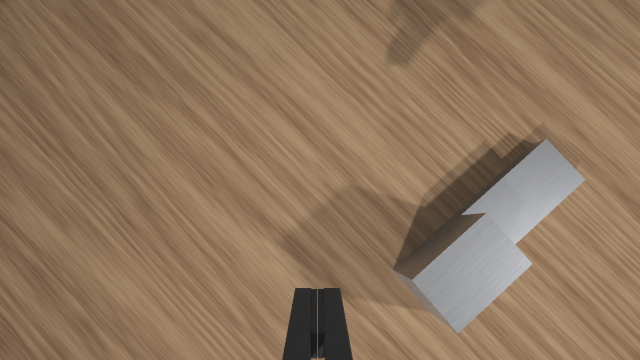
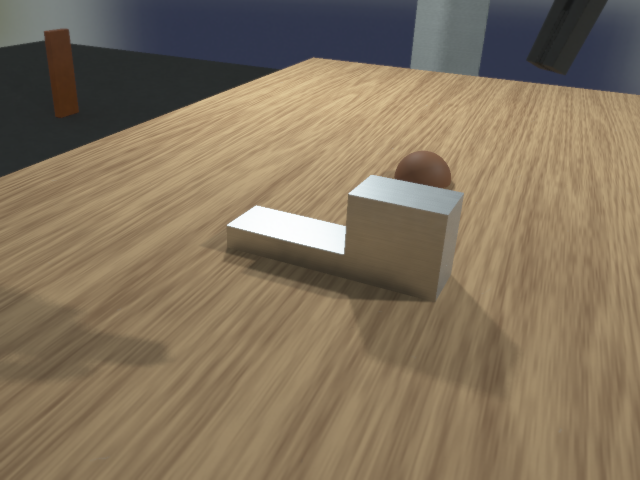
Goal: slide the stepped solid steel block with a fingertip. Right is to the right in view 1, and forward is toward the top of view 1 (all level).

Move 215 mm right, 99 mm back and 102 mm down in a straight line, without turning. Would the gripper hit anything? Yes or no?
No
